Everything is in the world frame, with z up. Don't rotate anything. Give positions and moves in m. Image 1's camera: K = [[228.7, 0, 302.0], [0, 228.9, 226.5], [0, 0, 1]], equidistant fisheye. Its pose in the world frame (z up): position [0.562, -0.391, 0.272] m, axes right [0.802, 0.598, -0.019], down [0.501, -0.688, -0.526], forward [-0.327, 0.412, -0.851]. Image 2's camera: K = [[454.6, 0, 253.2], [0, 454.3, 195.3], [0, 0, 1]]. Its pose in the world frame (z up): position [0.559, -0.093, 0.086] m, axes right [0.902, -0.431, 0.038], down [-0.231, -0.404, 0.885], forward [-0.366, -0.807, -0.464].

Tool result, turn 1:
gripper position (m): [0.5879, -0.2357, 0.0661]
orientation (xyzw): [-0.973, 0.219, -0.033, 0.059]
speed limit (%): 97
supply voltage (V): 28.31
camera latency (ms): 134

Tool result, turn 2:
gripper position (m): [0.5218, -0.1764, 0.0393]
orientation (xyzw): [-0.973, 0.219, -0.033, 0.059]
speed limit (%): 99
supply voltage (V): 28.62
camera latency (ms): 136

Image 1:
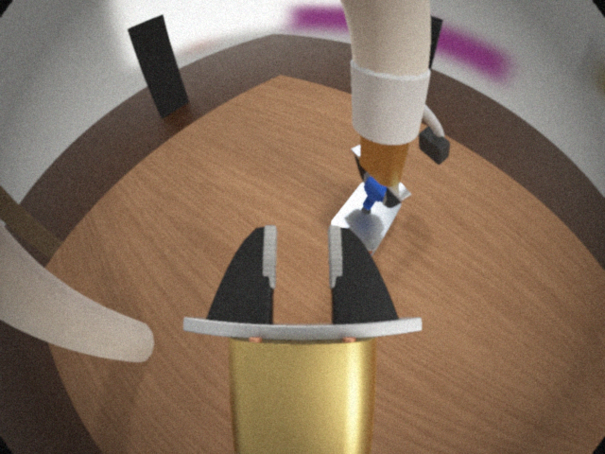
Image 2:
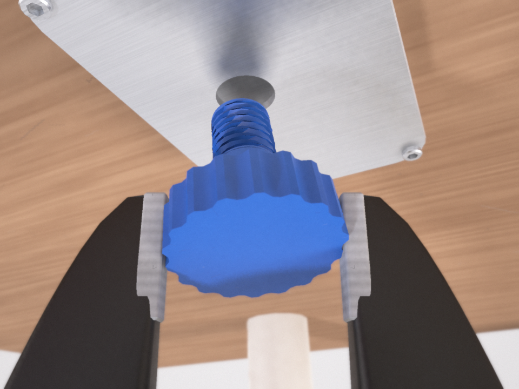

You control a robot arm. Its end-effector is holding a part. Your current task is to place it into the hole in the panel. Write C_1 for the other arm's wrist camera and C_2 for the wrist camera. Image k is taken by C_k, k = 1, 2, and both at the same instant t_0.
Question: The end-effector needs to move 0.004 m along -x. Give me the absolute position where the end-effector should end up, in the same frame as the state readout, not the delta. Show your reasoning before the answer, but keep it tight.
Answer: Now at [0.5218, -0.1764, 0.0393]
Move by [-0.0040, 0.0000, 0.0000]
x: 0.5218 - 0.0040 = 0.5178
y: -0.1764 + 0.0000 = -0.1764
z: 0.0393 + 0.0000 = 0.0393
Answer: [0.5178, -0.1764, 0.0393]

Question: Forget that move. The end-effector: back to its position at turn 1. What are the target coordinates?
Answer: [0.5879, -0.2357, 0.0661]
